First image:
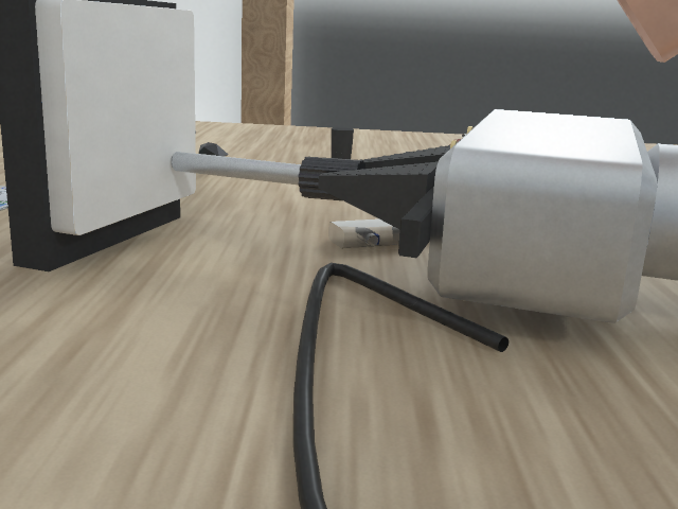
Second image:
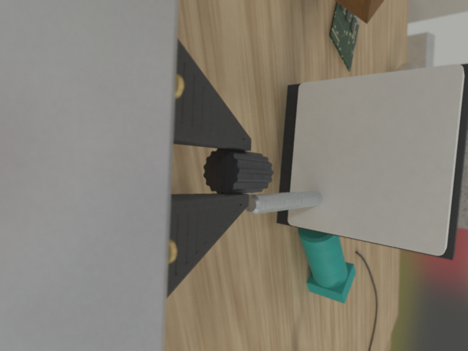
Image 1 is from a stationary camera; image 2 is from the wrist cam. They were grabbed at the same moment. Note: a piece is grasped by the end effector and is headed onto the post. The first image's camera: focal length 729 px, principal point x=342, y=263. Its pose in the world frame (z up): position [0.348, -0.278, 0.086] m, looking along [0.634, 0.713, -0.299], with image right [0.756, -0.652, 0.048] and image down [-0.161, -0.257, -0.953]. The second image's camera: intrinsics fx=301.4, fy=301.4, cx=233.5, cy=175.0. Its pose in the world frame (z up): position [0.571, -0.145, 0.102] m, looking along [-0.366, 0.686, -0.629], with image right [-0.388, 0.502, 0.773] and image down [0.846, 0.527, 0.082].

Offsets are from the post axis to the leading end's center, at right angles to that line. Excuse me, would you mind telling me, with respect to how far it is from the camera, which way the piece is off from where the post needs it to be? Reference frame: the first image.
Too near the camera
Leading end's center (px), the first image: x=305, y=177
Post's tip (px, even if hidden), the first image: x=315, y=176
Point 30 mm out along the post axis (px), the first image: x=387, y=184
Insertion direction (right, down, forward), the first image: [-0.95, -0.14, 0.29]
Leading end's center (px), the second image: x=255, y=172
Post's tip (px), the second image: x=250, y=204
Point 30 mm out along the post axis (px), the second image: x=196, y=209
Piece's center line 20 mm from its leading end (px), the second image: x=224, y=171
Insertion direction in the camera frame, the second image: [0.63, 0.02, 0.78]
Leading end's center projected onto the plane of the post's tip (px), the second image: x=256, y=172
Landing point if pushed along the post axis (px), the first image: x=304, y=176
